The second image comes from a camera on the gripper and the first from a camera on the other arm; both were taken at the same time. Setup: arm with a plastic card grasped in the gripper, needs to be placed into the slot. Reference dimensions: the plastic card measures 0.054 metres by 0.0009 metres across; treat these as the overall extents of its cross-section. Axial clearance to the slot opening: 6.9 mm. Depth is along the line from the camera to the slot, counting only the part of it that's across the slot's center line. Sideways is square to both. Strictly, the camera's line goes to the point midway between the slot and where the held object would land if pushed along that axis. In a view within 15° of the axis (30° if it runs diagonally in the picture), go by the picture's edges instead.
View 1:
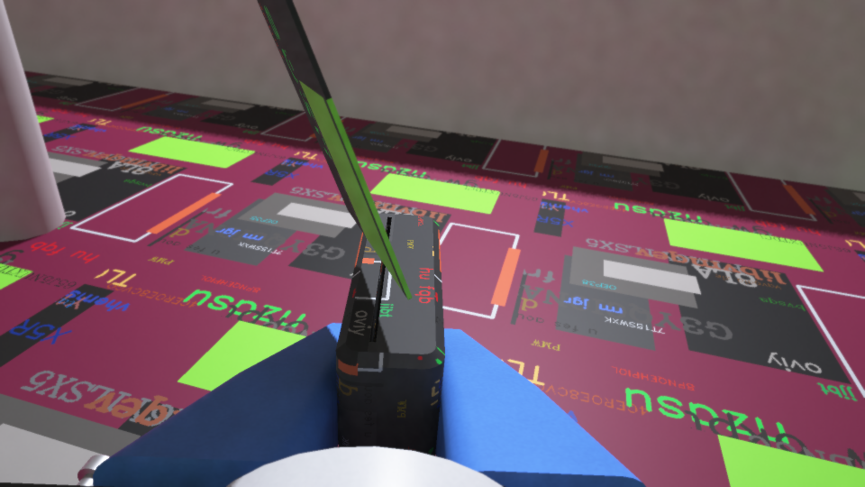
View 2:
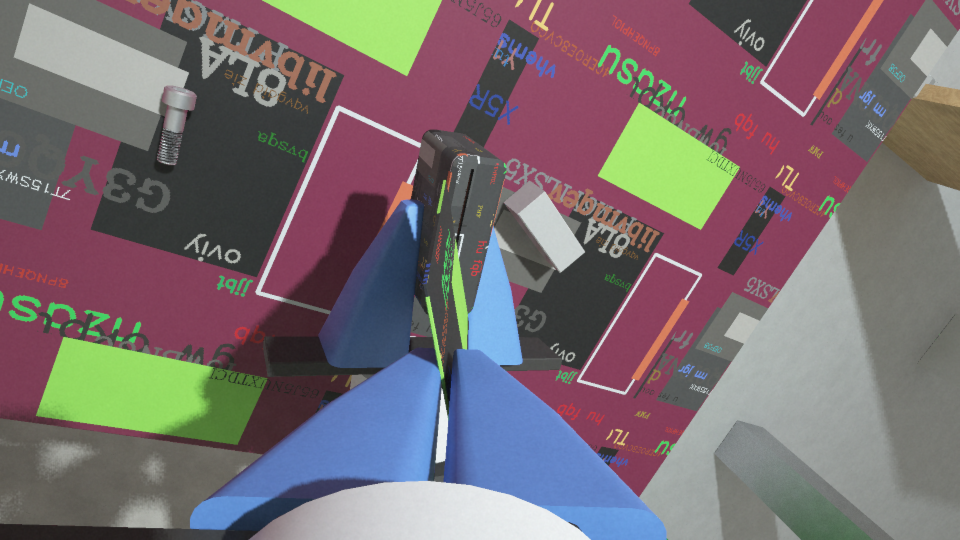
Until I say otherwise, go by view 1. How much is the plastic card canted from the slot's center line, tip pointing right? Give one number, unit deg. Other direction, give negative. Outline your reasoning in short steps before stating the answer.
Tip at (374, 245)
50 mm back along its center line: (277, 16)
If it were straight, that would be at (377, 2)
The difference has a component of 102.1 px left
At about 5.62 px/mm, that's 102.1 / 5.62 = 18.2 mm
Its tail end leans asin(18.2 / 50) = 21° that way, so its tip points right
Final answer: 21
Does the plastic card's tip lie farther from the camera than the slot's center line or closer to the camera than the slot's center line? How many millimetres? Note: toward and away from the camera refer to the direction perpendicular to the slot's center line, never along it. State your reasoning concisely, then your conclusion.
View 1: tip at (374, 245), slot at (382, 267)
View 2: tip at (456, 254), slot at (456, 241)
Let g be the gap along the axis, d the offset away from view 1's camera, and s the offset to the right in view 1
s ≈ -2.1 mm
In view 1 it looks 4.8 mm out along the axis: 0.85 g + 0.52 d + 0.01 s = 4.8
In view 2 it looks 3.5 mm out along the axis: 0.51 g - 0.61 d + 0.6 s = 3.5
Solving: g = 6.9 mm, d = -2.0 mm
Final answer: 2.0 mm closer
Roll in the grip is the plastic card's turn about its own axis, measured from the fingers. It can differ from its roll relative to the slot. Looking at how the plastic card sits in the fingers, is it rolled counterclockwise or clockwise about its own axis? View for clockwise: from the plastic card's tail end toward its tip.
Counterclockwise
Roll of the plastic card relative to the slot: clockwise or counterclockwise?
Counterclockwise
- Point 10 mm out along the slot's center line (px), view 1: (383, 229)
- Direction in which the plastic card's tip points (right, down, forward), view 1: [0.30, 0.84, 0.46]
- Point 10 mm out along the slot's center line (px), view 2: (466, 252)
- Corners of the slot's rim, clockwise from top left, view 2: (470, 171), (473, 172), (444, 304), (441, 304)
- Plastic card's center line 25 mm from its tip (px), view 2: (454, 282)
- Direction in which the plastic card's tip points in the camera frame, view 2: [-0.01, -0.39, 0.92]
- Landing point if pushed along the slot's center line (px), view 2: (450, 246)
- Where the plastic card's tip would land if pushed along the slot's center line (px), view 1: (373, 272)
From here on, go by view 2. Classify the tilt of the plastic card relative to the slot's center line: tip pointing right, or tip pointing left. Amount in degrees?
14 deg right
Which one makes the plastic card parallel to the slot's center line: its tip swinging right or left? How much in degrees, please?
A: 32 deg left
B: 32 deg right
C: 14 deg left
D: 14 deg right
C
